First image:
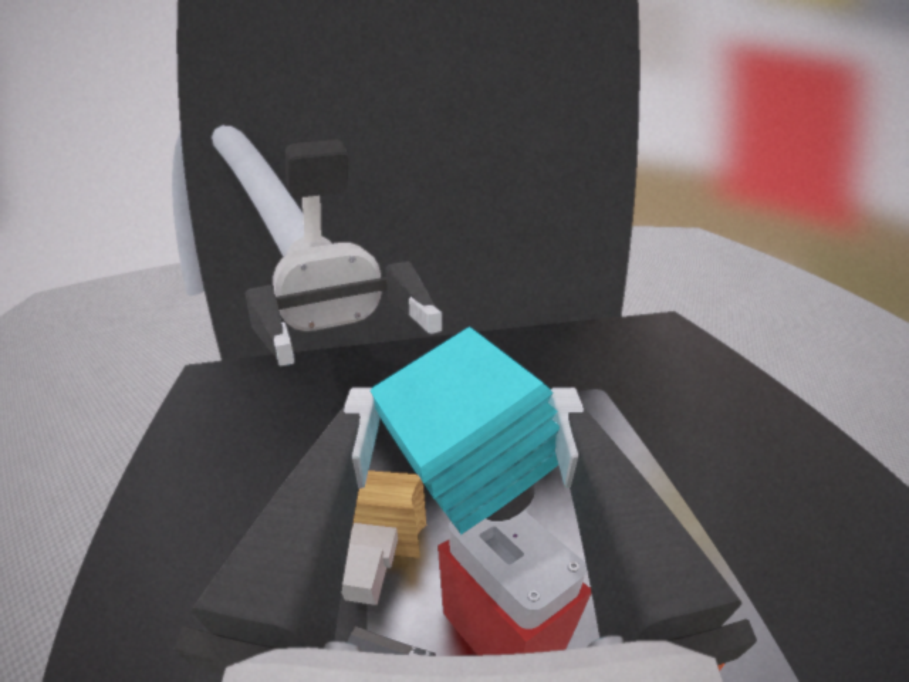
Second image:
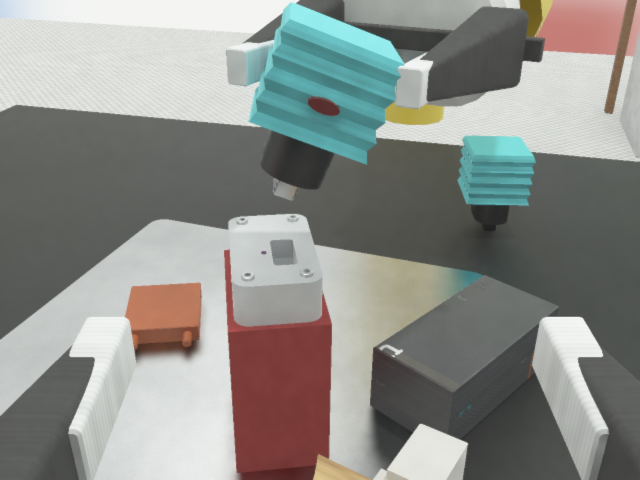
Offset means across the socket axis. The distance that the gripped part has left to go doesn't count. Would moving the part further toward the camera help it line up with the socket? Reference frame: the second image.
No
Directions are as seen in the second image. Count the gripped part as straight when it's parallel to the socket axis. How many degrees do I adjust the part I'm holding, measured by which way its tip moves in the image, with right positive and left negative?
21°
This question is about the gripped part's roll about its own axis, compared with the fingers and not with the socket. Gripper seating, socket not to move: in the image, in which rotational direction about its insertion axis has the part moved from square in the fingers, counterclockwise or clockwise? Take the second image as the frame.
Counterclockwise
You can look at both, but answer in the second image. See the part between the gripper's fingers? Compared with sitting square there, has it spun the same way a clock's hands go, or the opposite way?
It has spun the opposite way to a clock's hands, by 30°.
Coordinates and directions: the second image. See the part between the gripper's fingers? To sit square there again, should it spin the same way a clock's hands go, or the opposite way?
It should spin the same way as a clock's hands, by 30°.
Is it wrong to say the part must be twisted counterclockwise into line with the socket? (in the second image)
No
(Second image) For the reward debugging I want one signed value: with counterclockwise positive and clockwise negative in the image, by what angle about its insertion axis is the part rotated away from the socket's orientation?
-7°
